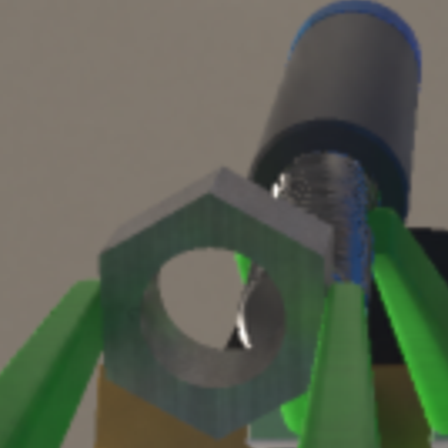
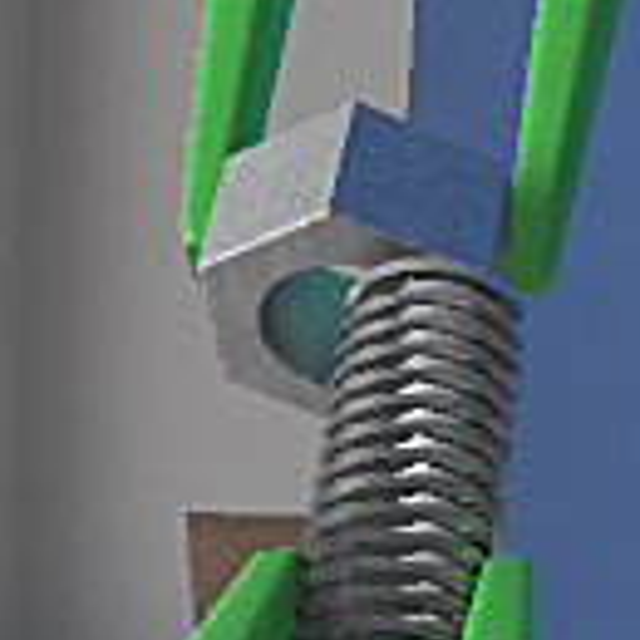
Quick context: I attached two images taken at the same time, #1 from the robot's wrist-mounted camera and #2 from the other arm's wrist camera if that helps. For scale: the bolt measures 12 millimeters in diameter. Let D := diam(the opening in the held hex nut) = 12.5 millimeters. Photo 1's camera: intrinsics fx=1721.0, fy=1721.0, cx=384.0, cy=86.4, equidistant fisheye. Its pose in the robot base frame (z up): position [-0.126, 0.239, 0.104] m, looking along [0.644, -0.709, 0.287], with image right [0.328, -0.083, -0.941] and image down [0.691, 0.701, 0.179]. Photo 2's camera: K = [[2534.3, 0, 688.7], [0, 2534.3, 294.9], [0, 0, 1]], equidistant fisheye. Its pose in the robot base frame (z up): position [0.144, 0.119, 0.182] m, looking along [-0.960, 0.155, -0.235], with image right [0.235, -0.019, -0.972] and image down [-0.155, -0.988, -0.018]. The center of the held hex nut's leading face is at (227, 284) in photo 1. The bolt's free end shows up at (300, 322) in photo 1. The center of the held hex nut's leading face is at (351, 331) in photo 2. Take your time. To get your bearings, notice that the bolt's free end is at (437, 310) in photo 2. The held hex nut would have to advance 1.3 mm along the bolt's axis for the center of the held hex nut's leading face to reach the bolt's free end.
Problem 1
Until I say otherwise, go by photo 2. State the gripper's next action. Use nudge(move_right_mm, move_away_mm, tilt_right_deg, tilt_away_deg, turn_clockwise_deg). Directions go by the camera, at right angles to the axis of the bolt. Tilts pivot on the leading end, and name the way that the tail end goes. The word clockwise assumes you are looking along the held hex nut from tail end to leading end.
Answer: nudge(5.3, -5.6, -2, -6, 0)
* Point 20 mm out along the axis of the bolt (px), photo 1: (279, 422)
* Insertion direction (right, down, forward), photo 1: [0.04, -0.28, 0.96]
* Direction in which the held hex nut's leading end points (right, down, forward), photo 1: [0.03, -0.18, 0.98]
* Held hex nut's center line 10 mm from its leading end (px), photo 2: (375, 222)
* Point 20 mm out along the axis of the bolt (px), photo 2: (473, 75)
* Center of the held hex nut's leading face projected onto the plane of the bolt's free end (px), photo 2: (348, 347)
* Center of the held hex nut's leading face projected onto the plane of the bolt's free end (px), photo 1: (228, 279)

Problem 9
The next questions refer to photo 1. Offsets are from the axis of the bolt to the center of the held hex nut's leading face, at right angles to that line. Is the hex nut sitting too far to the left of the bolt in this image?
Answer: Yes

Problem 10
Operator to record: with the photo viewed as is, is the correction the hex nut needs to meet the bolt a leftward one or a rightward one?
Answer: Rightward
